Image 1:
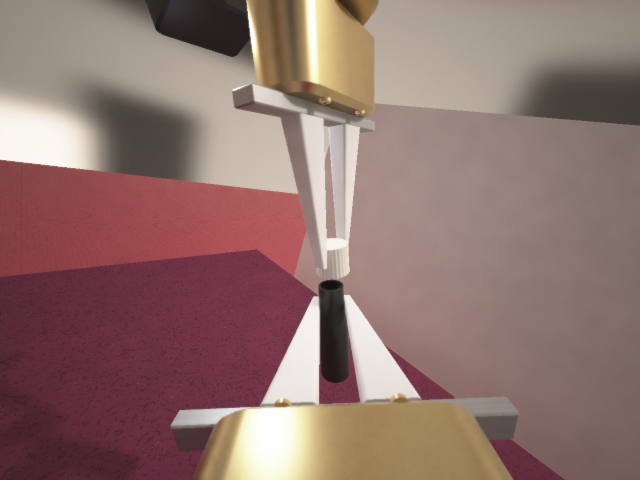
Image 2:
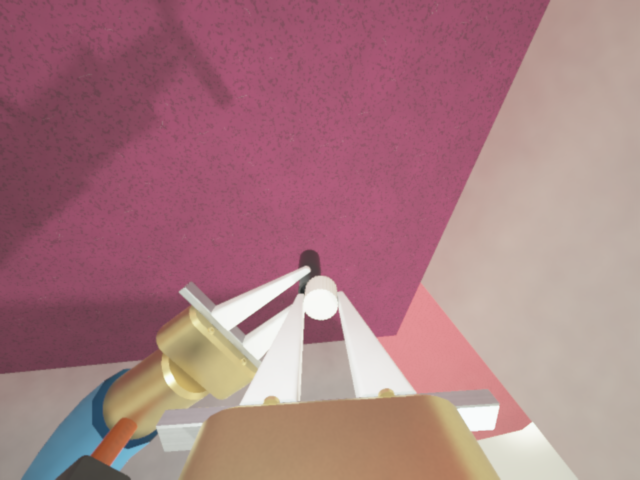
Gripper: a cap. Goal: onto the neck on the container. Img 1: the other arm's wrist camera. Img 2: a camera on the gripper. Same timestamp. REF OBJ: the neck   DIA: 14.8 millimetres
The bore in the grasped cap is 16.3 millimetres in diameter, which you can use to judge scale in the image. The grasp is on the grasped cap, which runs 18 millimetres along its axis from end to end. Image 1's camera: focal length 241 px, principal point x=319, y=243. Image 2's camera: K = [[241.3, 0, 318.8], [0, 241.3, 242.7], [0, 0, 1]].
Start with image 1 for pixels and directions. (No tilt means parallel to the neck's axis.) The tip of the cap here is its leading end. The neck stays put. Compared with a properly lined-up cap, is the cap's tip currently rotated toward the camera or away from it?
The tip is rotated 3.2° away from the camera.

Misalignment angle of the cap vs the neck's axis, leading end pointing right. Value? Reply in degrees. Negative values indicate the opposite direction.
1.3

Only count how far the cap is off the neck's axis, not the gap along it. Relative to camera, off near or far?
Far

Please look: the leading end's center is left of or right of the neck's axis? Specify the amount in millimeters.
Right, 1.6 mm

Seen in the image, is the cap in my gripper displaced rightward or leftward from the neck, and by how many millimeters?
Rightward, 1.6 mm
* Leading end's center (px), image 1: x=332, y=271
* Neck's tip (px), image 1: x=330, y=284
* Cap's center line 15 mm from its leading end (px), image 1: x=331, y=248
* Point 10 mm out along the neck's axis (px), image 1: x=330, y=269
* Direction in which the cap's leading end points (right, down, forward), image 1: [0.09, 0.94, 0.34]
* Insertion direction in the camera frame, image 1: [0.06, 0.96, 0.29]
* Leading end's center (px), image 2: x=321, y=289
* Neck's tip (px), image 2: x=309, y=291
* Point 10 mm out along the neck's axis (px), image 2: x=308, y=299
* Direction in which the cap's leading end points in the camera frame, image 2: [0.03, -0.30, 0.95]
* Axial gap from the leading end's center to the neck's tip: 4.8 mm
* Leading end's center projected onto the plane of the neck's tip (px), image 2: x=320, y=286
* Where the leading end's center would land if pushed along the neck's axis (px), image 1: x=333, y=278

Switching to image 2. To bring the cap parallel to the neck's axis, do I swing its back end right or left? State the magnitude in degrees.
Right, 3.4°

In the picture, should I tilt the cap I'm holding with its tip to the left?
Yes

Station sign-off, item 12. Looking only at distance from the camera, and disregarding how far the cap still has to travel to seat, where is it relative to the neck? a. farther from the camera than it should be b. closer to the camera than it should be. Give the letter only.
b

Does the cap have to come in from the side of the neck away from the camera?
No
